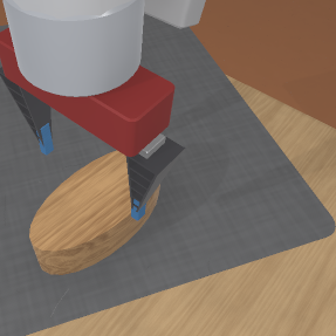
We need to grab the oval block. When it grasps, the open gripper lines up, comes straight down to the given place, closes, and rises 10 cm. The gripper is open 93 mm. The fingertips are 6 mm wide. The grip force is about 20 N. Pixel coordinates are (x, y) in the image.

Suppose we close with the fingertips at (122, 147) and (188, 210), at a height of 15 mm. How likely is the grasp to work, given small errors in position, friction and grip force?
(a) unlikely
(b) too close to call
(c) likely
b
